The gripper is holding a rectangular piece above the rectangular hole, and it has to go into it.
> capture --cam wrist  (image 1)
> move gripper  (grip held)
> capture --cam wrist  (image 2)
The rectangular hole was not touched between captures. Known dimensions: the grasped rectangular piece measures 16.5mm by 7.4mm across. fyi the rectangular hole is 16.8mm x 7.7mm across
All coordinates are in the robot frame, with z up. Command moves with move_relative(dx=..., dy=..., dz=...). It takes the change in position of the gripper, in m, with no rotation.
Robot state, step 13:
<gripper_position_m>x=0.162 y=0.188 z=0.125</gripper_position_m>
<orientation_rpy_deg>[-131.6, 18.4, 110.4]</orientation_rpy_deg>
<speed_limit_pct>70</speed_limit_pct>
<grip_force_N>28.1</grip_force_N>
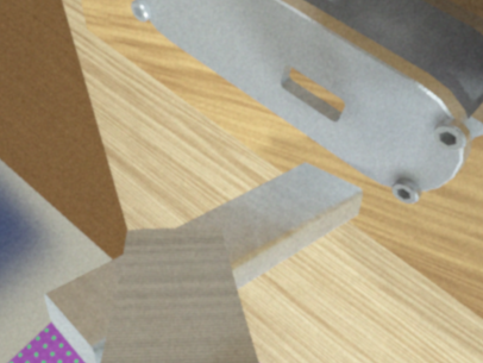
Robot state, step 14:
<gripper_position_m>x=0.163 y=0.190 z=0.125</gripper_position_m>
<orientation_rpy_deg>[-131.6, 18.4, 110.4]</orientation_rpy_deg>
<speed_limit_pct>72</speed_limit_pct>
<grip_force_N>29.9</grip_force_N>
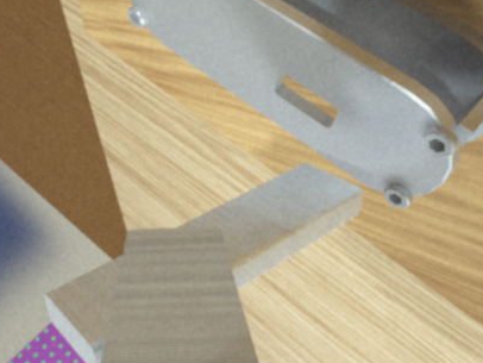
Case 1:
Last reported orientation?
[-131.6, 18.4, 110.4]
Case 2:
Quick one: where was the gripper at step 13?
x=0.162 y=0.188 z=0.125
